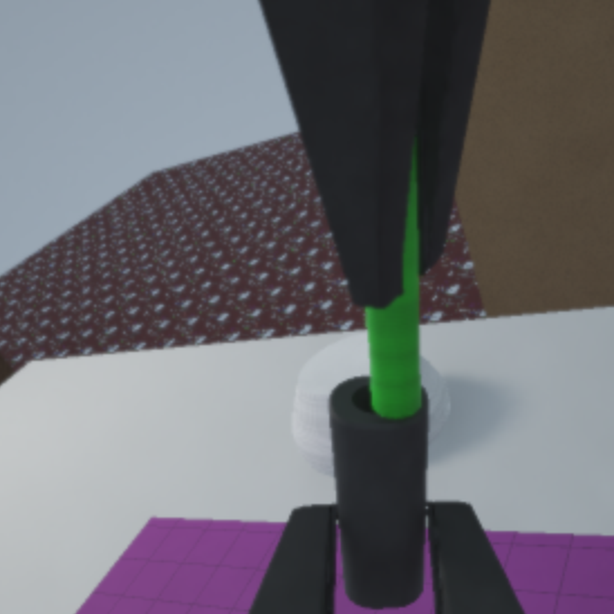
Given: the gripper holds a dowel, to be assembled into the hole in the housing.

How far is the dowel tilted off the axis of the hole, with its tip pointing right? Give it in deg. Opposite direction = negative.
2

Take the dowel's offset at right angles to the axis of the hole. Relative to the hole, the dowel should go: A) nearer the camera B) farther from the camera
B

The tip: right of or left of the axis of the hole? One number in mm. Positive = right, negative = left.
3

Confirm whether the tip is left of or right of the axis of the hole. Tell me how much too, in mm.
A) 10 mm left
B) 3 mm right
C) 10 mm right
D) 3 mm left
B
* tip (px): [397, 408]
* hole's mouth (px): [378, 398]
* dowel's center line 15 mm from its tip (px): [393, 328]
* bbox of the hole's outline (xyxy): [351, 383, 404, 413]
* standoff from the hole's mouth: 1 mm
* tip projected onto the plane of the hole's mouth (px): [397, 415]
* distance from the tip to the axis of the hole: 6 mm
